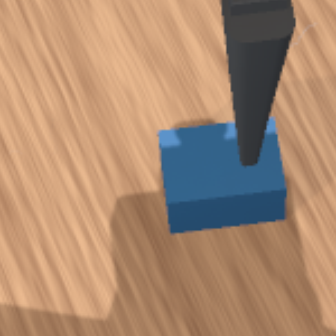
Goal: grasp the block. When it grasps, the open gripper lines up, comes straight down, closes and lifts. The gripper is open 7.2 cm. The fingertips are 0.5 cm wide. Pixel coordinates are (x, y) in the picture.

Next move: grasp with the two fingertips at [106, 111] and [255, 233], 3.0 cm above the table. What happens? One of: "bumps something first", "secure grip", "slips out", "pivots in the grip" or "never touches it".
never touches it
